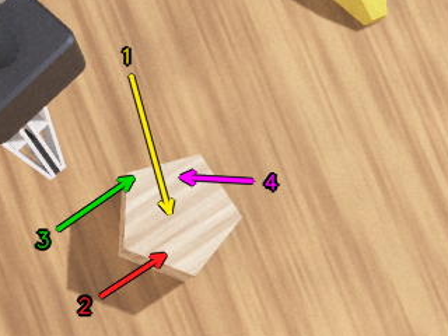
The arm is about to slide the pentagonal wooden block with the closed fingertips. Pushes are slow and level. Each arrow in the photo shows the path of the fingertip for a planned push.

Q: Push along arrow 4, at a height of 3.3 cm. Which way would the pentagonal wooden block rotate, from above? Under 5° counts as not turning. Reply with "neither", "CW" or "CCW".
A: CCW
